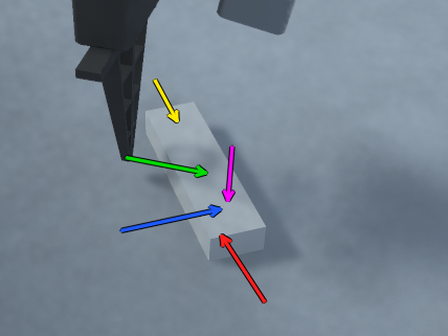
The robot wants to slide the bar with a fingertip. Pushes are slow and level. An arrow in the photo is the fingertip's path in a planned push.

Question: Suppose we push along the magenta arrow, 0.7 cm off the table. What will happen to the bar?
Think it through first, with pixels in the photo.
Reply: The push goes from (232, 147) to (227, 199).
In the photo, it goes mostly down.
The center of mass is at (200, 175).
The push's line passes right of the center of mass.
Pushing down, right of the center of mass, turns it clockwise.
Answer: It slides, and turns clockwise by about 10° (seen from above).
